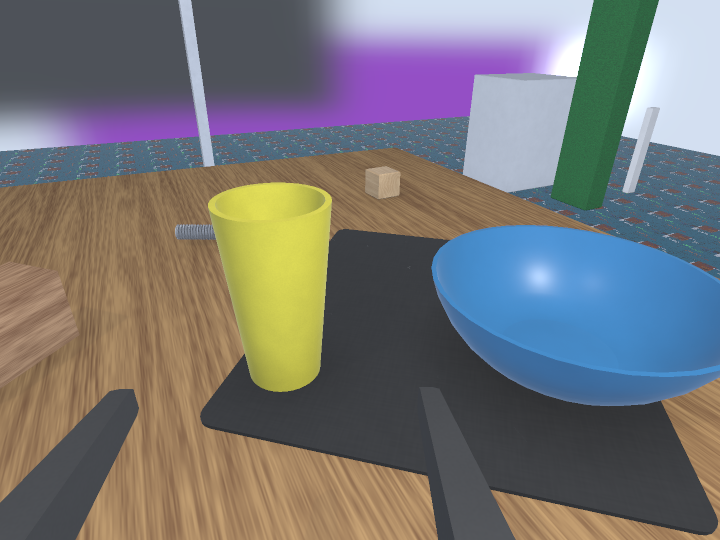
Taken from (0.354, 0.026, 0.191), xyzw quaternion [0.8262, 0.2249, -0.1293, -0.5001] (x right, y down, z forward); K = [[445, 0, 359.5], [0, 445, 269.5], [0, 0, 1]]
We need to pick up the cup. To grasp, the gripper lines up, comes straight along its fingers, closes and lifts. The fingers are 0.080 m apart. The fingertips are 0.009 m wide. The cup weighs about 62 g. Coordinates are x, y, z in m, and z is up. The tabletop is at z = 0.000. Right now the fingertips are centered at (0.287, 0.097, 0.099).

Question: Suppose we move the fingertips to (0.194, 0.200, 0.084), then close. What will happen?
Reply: It's held firmly, and lifts cleanly.
